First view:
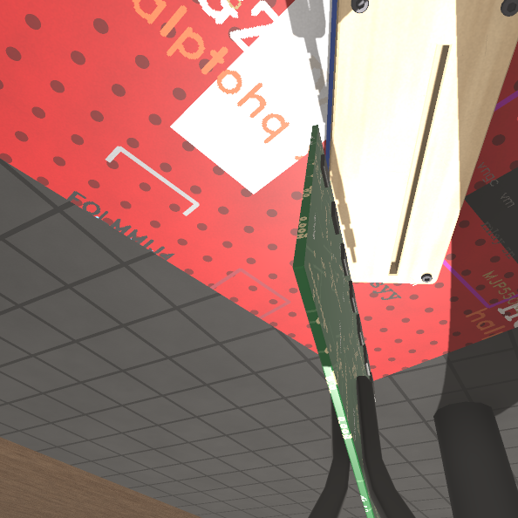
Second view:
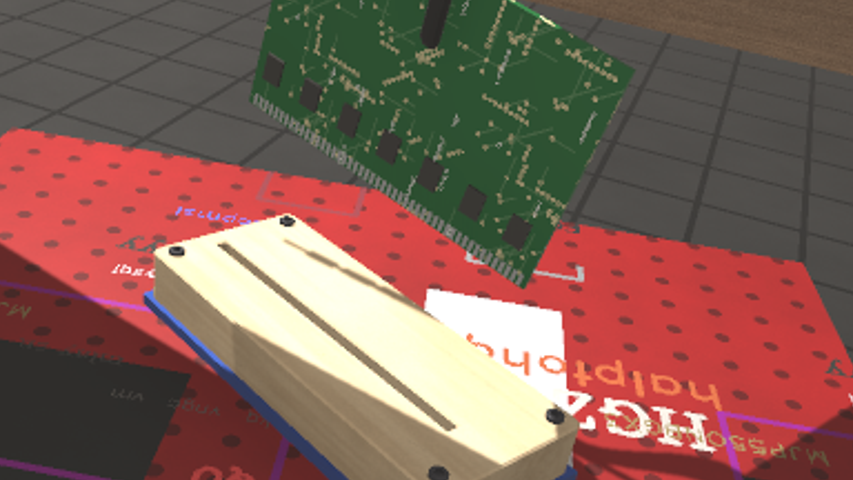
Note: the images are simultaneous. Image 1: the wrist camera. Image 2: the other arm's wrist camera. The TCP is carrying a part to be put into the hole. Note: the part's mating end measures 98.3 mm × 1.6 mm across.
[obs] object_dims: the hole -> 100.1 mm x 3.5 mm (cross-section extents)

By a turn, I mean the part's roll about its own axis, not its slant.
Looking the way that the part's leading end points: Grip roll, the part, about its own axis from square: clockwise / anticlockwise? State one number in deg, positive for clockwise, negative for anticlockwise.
-13
